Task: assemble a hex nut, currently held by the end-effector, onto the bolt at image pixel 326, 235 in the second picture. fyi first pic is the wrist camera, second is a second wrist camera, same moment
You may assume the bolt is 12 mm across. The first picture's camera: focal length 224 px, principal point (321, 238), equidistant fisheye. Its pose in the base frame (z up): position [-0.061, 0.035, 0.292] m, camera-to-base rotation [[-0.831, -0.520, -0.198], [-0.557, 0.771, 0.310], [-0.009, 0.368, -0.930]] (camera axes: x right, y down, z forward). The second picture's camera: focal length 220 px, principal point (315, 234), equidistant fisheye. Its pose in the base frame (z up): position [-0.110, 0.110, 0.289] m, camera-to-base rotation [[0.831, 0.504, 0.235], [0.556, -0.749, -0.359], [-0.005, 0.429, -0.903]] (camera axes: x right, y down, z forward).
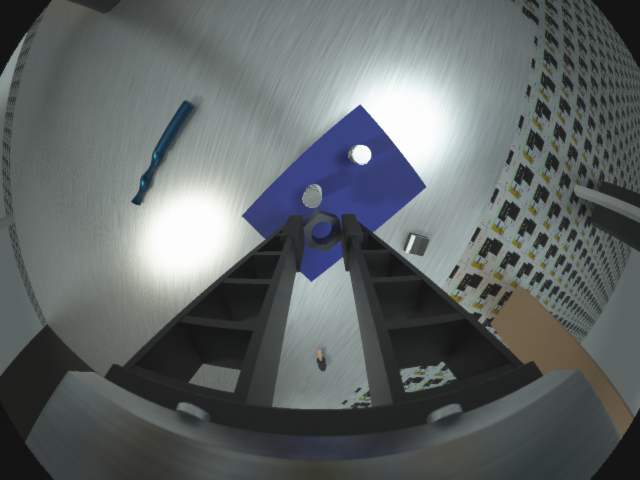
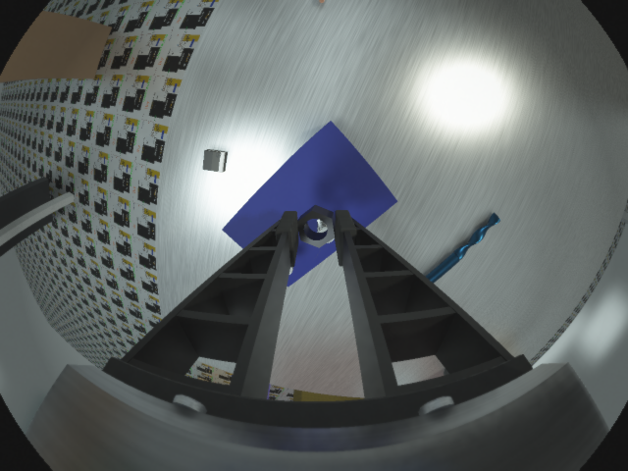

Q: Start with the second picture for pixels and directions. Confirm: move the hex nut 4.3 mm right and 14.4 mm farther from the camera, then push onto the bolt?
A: Not yet. Tilt the hex nut's rear end 9 deg right, pivoting on its leading end. Then make that move, and push it straight on.
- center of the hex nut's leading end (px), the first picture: (320, 227)
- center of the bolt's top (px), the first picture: (312, 198)
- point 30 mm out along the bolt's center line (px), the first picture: (308, 211)
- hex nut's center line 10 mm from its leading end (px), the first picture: (323, 233)
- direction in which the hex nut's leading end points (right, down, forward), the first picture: [-0.15, -0.36, 0.92]
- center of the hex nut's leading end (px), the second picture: (318, 222)
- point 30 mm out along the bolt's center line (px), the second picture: (328, 260)
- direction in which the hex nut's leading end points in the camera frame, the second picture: [0.17, -0.43, 0.89]
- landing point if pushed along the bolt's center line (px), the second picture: (318, 215)
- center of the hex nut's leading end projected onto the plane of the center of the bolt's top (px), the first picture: (320, 221)
